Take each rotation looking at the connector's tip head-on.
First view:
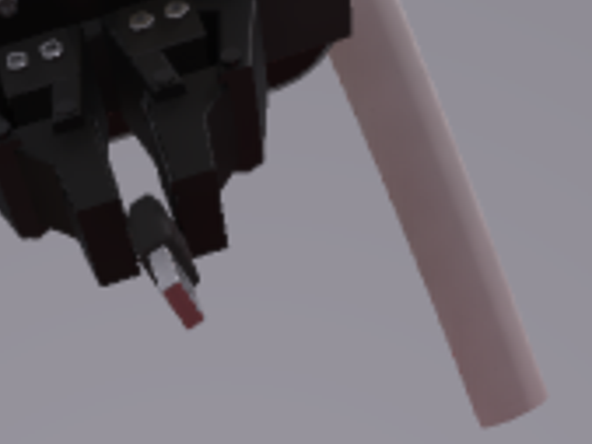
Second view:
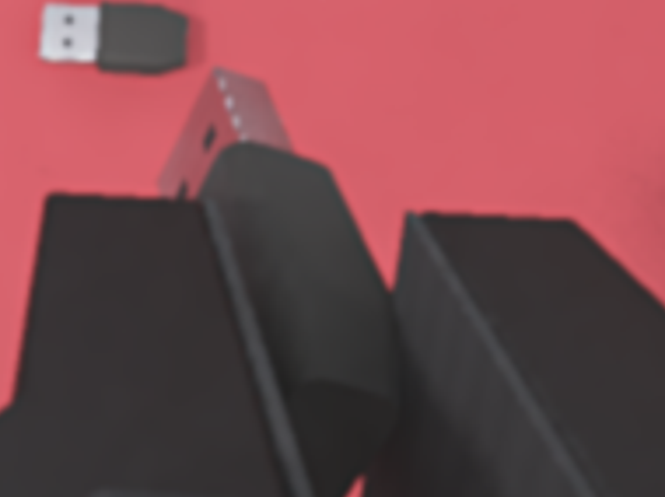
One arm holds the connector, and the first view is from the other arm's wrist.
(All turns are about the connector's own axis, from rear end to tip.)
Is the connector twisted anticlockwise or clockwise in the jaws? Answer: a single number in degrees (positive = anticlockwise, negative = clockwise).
+17
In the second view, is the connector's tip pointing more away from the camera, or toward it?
away
